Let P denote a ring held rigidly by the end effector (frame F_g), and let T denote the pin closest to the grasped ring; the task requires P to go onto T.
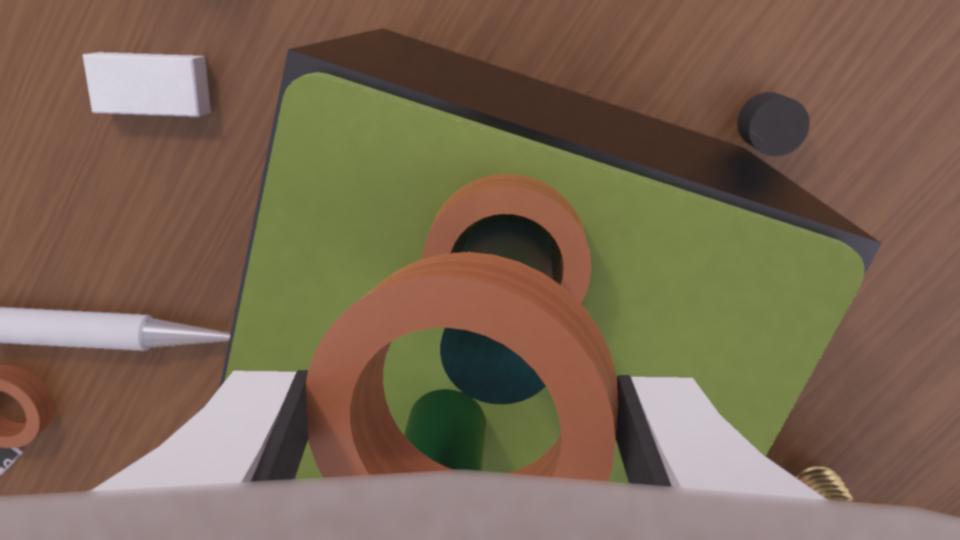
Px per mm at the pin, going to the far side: 5.8
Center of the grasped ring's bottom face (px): (474, 389)
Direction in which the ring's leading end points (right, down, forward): [0.21, -0.26, 0.94]
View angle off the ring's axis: 28 degrees
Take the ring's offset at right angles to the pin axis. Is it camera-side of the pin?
Yes.
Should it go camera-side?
No.
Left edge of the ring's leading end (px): (342, 365)
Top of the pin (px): (499, 352)
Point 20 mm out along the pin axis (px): (494, 425)
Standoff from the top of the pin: 23.2 mm
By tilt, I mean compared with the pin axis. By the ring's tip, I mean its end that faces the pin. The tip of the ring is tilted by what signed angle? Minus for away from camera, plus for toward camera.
-5°
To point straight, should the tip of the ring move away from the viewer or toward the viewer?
toward
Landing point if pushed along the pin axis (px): (484, 310)
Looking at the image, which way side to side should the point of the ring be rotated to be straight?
Left
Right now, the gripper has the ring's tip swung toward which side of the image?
Right
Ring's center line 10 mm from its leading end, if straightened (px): (468, 436)
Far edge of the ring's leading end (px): (460, 510)
